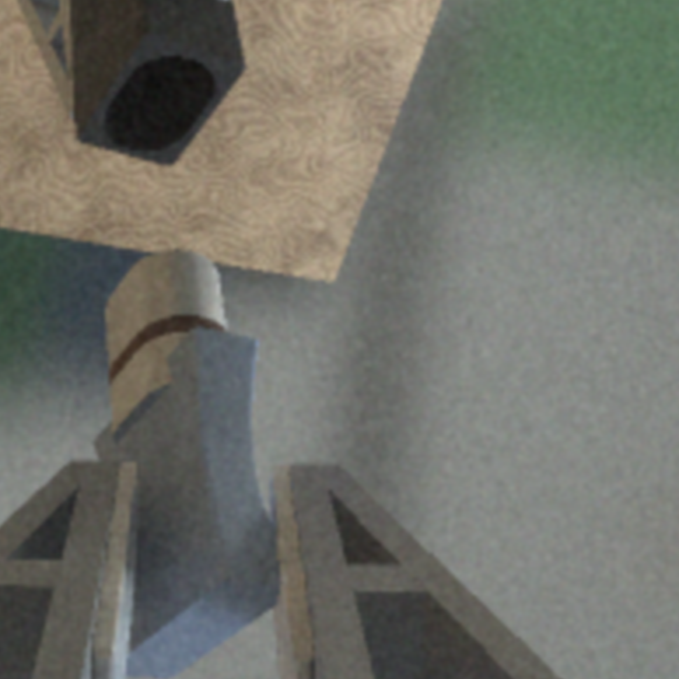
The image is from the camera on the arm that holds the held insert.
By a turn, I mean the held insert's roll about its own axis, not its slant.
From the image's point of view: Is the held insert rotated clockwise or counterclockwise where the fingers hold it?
clockwise
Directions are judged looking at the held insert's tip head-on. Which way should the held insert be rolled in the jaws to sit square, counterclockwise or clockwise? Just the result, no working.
clockwise
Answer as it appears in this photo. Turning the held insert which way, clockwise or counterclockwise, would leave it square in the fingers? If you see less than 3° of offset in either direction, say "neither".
counterclockwise
